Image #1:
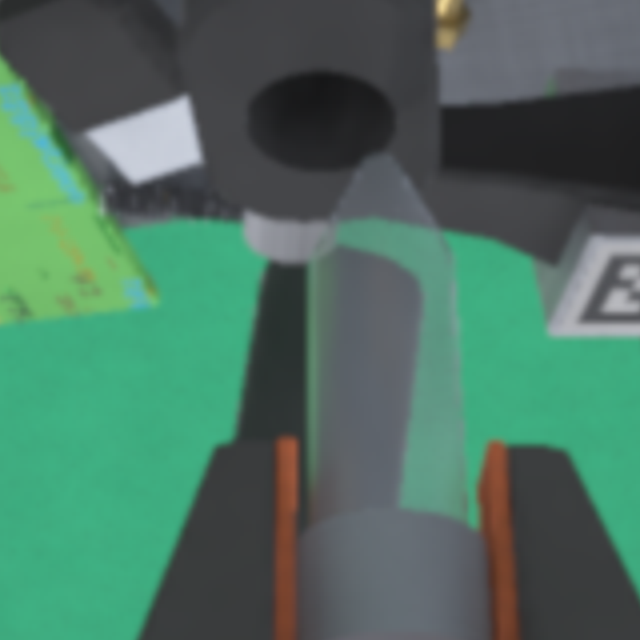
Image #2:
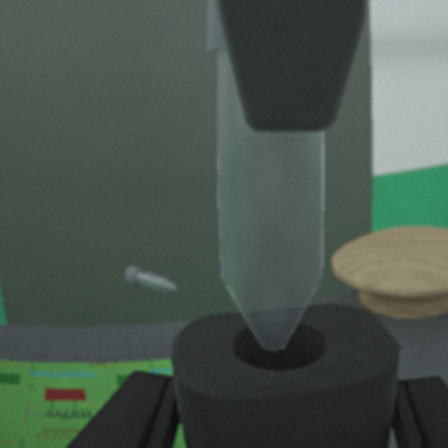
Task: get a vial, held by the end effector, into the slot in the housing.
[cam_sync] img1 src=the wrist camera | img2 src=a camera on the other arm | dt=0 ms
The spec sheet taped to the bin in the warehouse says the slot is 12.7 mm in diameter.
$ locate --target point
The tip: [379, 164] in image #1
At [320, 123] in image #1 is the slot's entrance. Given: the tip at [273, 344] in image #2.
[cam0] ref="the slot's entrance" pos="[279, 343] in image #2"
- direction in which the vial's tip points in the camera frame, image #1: [0.01, -0.85, 0.53]
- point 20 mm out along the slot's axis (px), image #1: [317, 321]

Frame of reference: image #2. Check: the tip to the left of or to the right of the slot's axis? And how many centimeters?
0.08 cm left

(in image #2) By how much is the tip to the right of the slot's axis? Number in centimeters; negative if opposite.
-0.08

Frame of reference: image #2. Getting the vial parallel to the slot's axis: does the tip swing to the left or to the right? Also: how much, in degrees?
1° right
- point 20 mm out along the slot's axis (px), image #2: [276, 209]

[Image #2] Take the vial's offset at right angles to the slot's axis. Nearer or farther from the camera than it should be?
nearer
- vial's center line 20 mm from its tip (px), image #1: [384, 367]
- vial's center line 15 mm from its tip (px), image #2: [271, 237]
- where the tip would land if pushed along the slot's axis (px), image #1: [379, 134]
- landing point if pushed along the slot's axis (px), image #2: [273, 364]
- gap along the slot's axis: 0.33 cm

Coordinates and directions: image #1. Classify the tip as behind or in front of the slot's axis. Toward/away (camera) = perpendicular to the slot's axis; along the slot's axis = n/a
behind

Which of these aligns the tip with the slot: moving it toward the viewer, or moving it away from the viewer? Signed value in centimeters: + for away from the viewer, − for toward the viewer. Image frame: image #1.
-0.14
